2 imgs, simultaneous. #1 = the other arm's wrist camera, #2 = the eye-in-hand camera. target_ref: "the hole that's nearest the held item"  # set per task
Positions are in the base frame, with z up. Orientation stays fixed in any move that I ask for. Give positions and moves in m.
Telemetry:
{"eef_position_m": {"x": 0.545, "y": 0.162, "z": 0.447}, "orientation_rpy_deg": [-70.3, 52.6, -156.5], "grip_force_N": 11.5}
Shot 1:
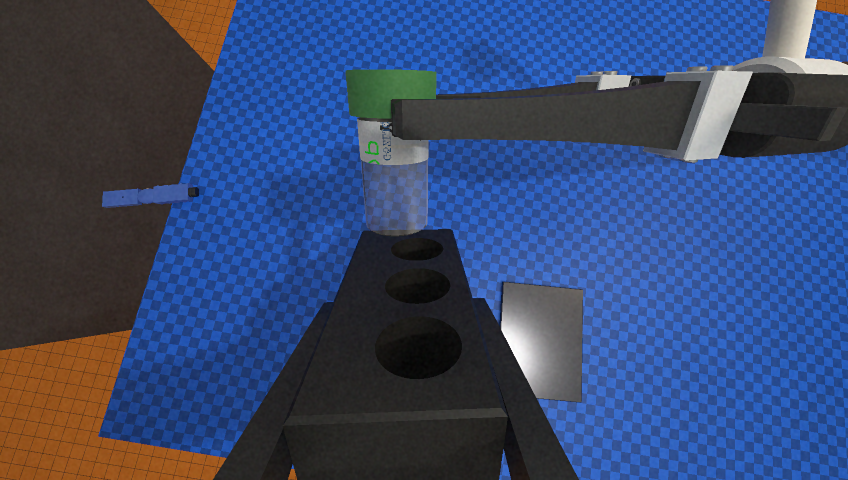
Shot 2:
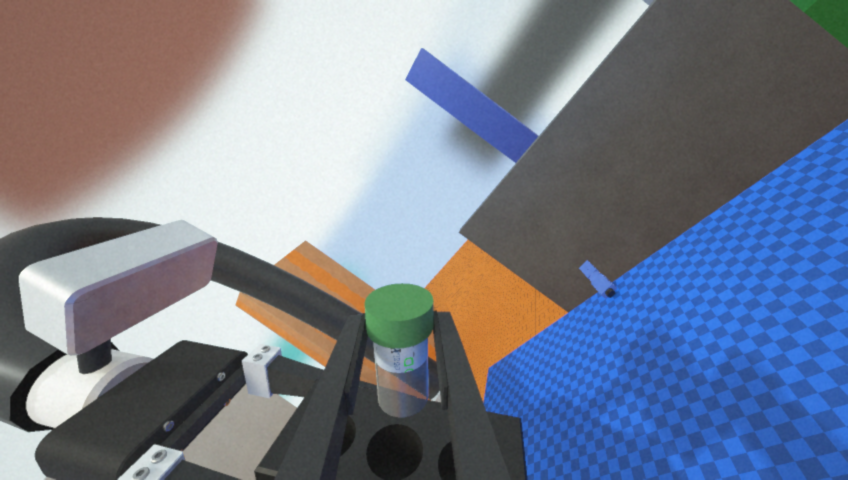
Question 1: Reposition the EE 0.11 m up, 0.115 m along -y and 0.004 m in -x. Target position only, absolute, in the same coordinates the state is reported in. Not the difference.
{"x": 0.541, "y": 0.047, "z": 0.557}

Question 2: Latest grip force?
11.5 N
